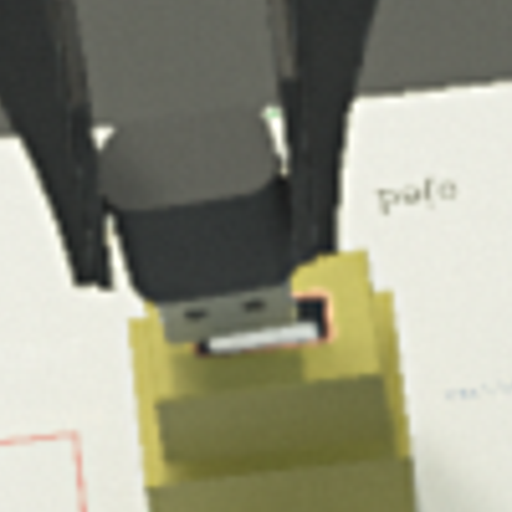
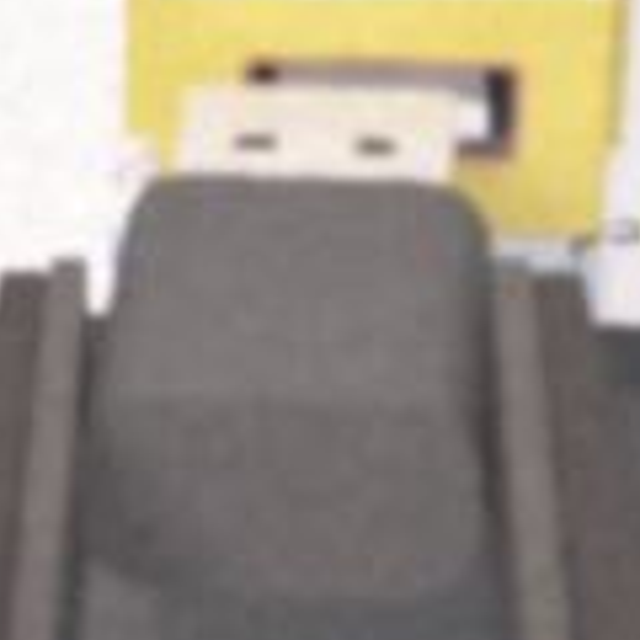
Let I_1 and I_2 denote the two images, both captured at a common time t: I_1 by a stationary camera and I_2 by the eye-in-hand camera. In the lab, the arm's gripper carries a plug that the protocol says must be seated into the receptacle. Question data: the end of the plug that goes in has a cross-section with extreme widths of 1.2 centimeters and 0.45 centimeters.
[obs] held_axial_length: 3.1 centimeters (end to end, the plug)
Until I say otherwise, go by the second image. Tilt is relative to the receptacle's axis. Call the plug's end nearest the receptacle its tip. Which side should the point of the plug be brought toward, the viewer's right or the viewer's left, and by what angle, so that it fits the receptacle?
The viewer's left, 4°
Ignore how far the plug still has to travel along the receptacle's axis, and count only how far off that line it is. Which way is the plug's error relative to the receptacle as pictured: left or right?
Left
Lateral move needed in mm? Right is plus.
2.8 mm
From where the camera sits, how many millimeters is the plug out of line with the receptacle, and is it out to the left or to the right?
2.8 mm, to the left
